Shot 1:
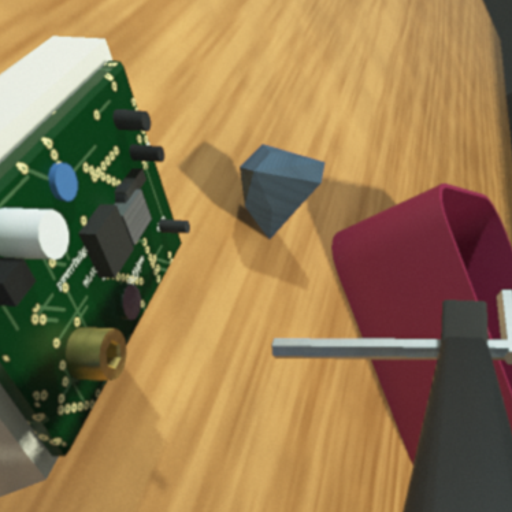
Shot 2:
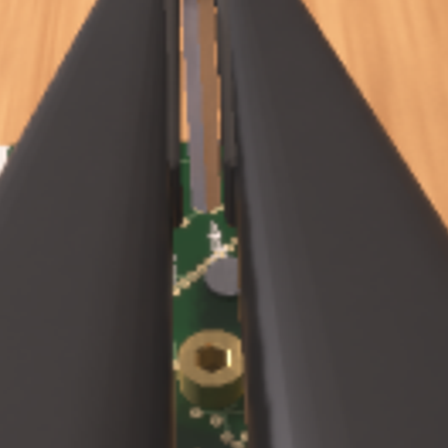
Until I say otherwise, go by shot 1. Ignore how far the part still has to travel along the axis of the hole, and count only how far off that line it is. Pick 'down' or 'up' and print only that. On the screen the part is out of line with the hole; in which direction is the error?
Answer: up

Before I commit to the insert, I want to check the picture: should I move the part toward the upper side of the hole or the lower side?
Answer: Move it toward the lower side in the picture.

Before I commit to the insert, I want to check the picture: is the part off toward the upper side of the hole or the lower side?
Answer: It's off toward the upper side in the picture.

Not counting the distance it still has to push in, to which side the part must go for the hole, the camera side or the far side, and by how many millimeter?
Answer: To the camera side, 1.6 mm.

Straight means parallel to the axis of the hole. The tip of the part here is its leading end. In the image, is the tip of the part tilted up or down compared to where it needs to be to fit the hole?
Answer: down

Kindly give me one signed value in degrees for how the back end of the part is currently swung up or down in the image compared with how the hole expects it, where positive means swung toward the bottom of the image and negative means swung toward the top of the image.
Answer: -2°
